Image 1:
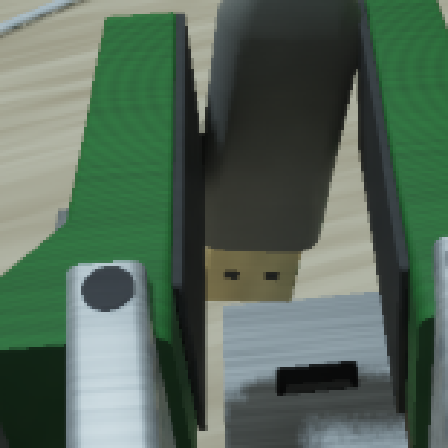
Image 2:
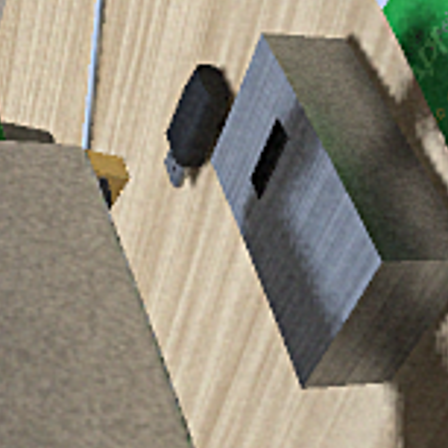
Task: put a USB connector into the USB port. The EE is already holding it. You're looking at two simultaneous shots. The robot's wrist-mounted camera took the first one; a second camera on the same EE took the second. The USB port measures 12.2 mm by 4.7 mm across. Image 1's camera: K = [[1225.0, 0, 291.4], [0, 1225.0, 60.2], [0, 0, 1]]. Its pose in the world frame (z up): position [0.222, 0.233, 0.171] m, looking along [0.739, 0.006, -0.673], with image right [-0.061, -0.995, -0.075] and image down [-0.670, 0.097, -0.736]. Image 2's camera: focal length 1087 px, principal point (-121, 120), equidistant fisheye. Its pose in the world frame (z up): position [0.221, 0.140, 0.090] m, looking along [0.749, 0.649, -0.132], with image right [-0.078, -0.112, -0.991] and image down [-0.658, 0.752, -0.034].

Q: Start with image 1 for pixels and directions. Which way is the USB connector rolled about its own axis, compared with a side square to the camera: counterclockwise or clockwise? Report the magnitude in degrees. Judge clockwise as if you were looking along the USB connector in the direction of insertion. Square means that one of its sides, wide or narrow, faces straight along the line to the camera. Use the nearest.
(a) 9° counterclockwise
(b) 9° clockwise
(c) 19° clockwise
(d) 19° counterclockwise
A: a

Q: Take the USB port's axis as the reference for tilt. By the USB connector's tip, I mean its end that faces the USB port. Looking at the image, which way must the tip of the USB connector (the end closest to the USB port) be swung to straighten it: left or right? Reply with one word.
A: right

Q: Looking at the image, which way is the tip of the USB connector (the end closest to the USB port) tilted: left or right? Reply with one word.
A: left

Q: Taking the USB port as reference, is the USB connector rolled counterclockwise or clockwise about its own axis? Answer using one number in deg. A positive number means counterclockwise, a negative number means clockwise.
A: 0
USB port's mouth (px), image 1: (317, 378)
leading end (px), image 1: (246, 289)
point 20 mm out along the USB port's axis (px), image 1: (308, 295)
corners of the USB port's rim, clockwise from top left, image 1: (275, 368), (357, 360), (360, 388), (276, 395)
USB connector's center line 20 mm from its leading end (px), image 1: (263, 188)
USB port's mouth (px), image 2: (268, 159)
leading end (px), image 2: (108, 197)
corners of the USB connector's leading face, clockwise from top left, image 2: (123, 156), (131, 178), (93, 237), (87, 214)
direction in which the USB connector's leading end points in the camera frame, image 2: [0.95, 0.19, 0.25]
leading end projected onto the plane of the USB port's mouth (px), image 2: (249, 199)
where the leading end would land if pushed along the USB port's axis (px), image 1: (261, 382)

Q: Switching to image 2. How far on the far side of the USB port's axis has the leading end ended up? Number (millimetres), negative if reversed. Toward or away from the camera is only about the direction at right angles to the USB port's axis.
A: 5.8

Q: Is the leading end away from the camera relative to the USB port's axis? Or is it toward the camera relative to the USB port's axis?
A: away
